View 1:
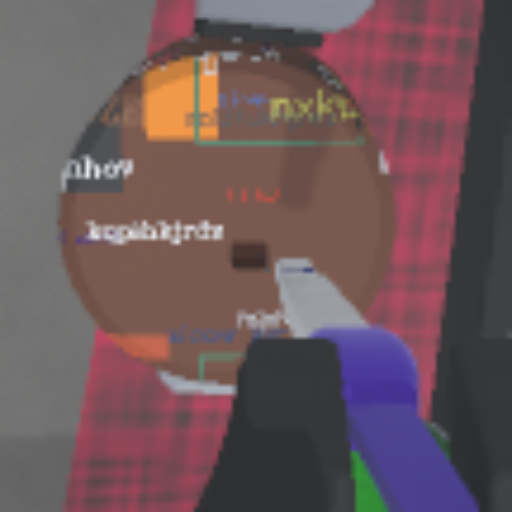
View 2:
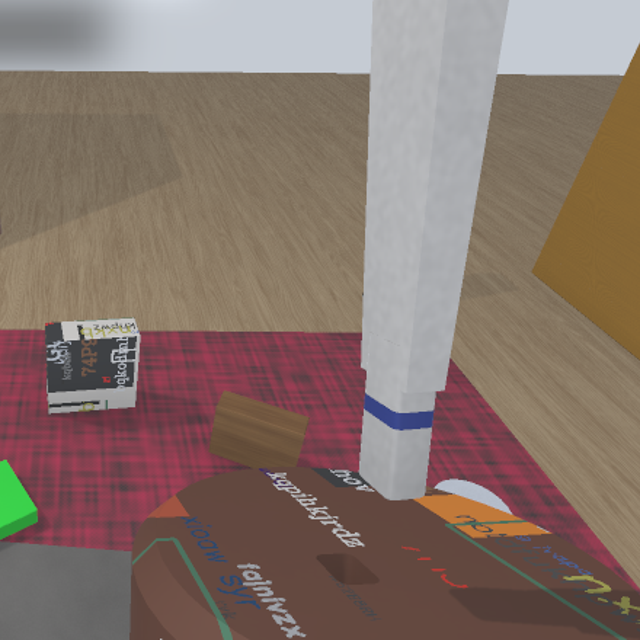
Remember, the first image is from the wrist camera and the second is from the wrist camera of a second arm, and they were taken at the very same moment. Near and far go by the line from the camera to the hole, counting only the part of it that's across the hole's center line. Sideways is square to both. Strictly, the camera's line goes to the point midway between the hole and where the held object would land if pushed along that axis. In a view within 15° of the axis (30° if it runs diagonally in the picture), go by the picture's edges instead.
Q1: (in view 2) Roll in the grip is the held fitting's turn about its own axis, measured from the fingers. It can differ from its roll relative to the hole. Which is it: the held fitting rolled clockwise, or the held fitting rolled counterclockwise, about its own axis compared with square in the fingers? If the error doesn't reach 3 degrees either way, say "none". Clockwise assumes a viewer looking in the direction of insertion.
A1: none
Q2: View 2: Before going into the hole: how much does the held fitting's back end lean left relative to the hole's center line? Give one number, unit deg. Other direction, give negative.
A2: -1
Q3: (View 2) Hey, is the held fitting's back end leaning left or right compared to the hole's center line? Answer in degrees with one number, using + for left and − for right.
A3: -1
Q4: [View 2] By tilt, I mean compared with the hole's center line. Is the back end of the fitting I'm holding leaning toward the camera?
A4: Yes.
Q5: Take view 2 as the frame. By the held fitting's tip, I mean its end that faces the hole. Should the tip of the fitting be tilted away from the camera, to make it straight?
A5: No
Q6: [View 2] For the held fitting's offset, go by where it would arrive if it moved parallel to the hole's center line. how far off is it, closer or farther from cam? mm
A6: closer, 4.5 mm
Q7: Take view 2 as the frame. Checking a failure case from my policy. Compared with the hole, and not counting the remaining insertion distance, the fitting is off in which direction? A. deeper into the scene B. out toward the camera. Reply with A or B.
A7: B
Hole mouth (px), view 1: (249, 255)
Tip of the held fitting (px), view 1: (292, 270)
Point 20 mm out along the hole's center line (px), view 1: (248, 285)
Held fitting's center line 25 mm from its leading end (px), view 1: (324, 325)
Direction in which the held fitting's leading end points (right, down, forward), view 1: [-0.13, -0.21, 0.97]
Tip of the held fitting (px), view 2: (390, 484)
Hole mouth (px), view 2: (346, 568)
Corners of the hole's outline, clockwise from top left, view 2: (312, 554), (350, 552), (383, 583), (342, 585)
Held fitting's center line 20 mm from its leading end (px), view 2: (416, 211)
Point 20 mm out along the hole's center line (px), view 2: (360, 331)
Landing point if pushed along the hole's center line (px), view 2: (382, 606)
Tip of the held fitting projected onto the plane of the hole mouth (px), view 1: (291, 257)
